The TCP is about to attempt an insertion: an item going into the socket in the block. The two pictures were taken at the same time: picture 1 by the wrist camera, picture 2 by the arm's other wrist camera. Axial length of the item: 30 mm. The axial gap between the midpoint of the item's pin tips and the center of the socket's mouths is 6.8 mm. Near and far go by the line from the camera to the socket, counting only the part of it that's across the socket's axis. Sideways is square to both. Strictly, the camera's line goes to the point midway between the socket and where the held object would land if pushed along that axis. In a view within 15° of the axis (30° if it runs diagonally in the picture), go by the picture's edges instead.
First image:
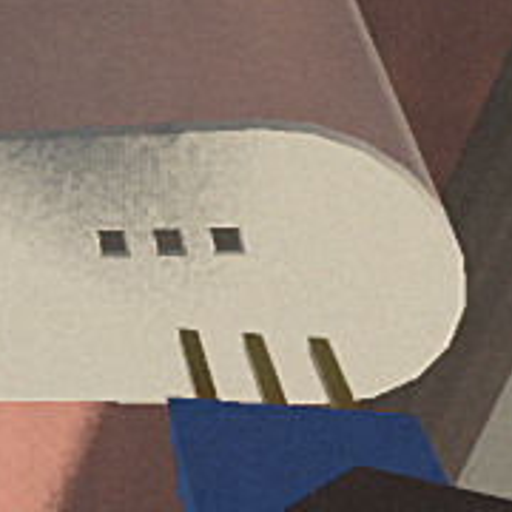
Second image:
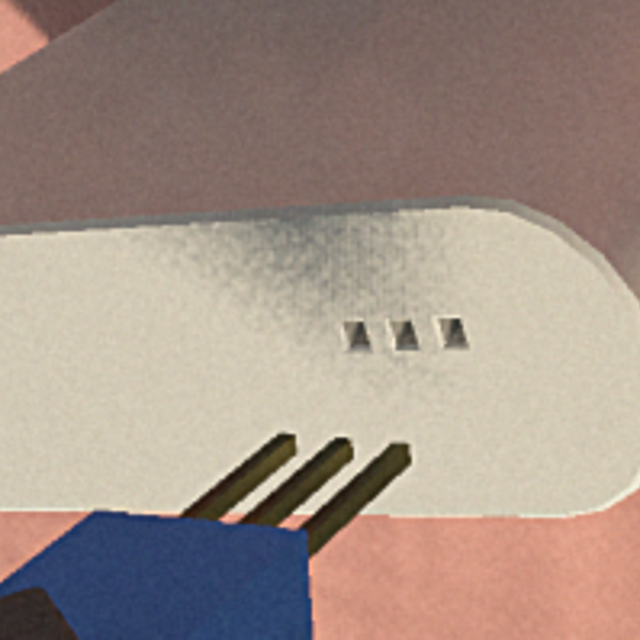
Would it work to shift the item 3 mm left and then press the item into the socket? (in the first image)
No. Tilt the item's back end 4.0° left and 9.5° farther from the camera, pivoting on its tip. Turn it 6.9° counterclockwise, as seen from its back end. Then make that move, and guide it straight in.
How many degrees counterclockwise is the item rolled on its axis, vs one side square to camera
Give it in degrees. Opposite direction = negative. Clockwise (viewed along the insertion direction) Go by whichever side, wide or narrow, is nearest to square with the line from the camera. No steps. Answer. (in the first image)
-13.9
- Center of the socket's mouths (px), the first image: (168, 242)
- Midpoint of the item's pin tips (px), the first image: (252, 342)
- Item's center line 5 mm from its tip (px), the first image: (278, 412)
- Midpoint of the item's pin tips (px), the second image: (344, 448)
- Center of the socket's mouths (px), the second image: (401, 334)
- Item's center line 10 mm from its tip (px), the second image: (148, 619)
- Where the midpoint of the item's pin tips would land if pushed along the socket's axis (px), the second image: (453, 330)
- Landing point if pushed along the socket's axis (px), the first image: (230, 237)
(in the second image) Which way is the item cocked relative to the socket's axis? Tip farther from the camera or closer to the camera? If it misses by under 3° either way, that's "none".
Farther
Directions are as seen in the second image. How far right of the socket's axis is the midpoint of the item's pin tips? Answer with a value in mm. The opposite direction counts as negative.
1
